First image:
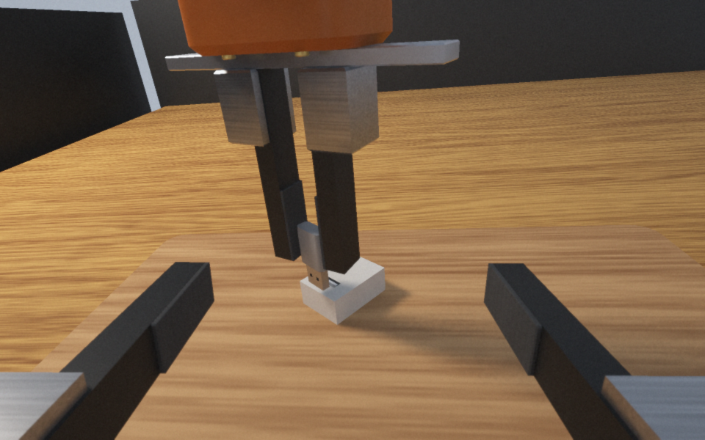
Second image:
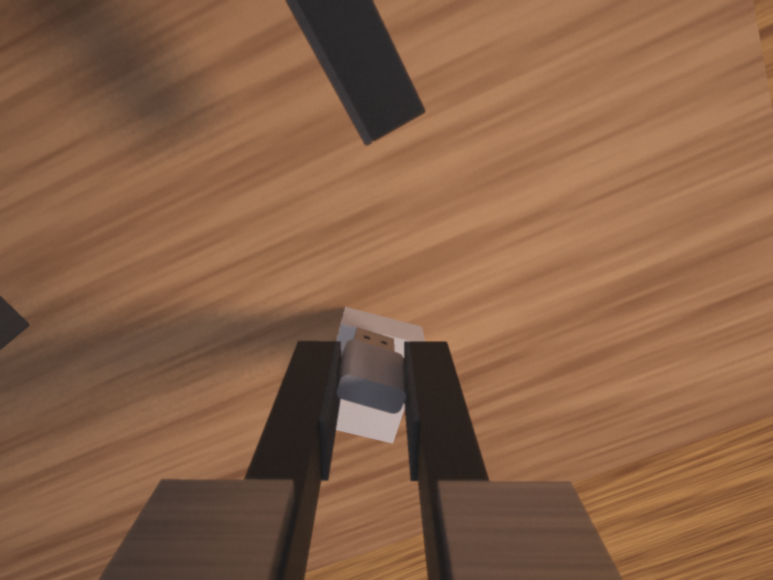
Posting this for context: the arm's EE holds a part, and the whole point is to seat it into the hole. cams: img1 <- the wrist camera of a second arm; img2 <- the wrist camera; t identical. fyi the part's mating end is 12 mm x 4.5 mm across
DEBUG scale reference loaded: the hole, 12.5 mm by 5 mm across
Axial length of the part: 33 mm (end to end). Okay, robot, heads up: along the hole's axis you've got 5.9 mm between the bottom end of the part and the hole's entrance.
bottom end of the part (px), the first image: [319, 284]
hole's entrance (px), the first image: [329, 281]
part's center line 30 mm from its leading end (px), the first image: [312, 232]
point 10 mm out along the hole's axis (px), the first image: [327, 265]
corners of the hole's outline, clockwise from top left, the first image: [318, 279], [325, 274], [340, 283], [334, 287]
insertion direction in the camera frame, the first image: [0.07, 0.89, 0.45]
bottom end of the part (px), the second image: [373, 338]
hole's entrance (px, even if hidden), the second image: [378, 363]
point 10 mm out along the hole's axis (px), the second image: [378, 378]
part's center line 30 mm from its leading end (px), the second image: [371, 389]
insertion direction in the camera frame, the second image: [0.01, -0.32, 0.95]
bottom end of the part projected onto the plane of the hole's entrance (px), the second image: [373, 330]
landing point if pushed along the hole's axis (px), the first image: [320, 293]

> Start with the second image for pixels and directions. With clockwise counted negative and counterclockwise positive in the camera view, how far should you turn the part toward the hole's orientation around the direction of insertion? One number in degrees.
+2.6°

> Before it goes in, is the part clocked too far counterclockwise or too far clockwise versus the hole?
clockwise

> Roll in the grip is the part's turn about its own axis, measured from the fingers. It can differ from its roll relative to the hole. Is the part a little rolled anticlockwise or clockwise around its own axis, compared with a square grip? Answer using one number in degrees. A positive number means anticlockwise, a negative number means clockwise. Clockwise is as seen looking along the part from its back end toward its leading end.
-17.9

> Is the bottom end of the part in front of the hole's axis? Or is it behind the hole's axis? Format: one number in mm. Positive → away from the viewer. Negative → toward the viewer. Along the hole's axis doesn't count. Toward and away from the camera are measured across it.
-11

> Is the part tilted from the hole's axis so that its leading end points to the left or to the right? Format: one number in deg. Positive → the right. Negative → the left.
0.0

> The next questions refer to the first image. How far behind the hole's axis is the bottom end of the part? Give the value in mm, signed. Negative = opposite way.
-10
